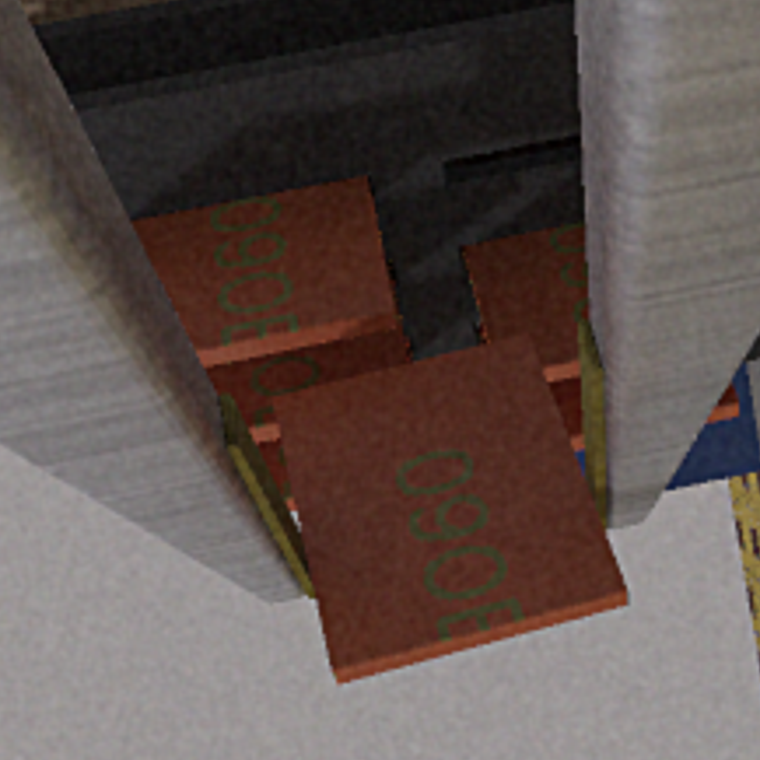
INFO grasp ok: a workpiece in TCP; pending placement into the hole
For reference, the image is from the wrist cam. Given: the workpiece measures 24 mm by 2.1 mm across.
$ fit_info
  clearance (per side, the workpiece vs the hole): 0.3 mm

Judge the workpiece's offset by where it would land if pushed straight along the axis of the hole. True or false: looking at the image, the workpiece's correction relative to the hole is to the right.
True
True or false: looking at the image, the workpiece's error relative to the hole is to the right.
False
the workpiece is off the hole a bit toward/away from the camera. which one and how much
away, 4 mm
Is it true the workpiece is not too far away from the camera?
No
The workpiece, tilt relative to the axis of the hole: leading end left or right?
left
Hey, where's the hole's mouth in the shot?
[570, 151]
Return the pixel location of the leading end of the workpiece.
[403, 372]
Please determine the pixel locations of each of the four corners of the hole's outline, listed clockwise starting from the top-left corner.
[444, 162], [691, 114], [692, 139], [449, 187]
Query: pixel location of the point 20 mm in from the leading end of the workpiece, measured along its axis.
[450, 529]
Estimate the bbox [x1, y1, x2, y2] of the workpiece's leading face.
[271, 332, 530, 413]
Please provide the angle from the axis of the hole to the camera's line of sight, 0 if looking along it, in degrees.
35
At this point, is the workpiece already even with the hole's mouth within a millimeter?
no
